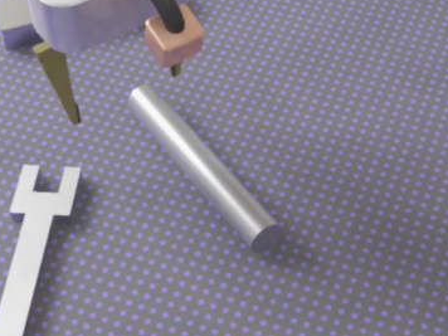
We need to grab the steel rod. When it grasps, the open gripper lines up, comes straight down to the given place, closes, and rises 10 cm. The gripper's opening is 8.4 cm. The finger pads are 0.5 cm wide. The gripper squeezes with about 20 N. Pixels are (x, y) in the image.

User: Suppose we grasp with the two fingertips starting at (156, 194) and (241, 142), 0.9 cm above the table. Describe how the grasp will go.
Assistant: It's held firmly, and lifts cleanly.
